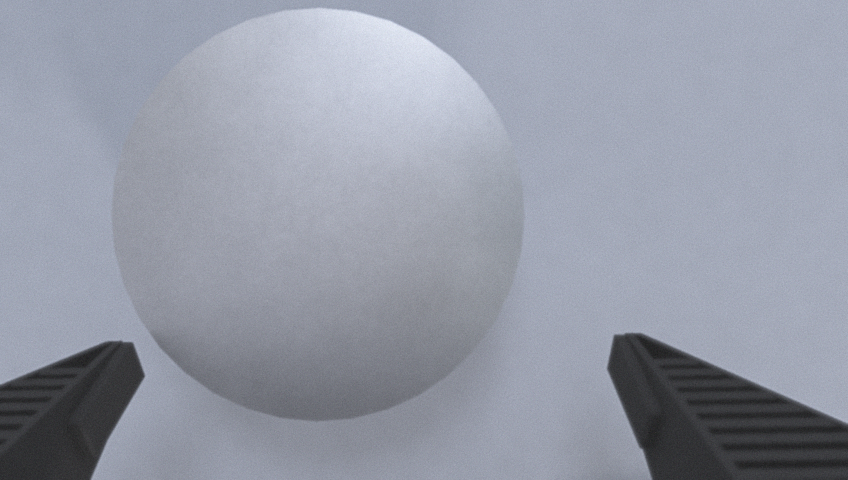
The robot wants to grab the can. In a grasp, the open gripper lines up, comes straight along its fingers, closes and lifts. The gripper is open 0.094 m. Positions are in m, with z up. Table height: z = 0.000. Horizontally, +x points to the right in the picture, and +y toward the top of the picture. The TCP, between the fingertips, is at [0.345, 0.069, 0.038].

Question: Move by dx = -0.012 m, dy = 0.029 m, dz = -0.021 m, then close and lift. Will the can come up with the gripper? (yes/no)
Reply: yes

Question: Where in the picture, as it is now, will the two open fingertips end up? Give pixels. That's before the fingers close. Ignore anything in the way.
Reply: [135, 217] and [529, 211]

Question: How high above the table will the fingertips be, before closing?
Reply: 0.017 m

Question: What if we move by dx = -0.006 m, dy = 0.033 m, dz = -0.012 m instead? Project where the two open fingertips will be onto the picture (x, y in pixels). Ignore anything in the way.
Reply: [139, 198] and [565, 192]

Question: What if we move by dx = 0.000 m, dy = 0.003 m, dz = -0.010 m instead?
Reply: [164, 332] and [593, 325]

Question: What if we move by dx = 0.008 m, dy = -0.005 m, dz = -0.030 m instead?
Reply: [233, 351] and [603, 346]

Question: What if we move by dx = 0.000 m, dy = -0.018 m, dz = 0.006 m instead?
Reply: [123, 461] and [620, 453]

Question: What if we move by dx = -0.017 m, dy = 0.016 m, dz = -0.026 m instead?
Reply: [126, 270] and [506, 264]

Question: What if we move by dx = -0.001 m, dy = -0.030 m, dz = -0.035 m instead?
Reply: [203, 443] and [560, 437]

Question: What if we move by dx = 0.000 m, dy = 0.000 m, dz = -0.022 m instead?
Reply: [186, 338] and [578, 331]
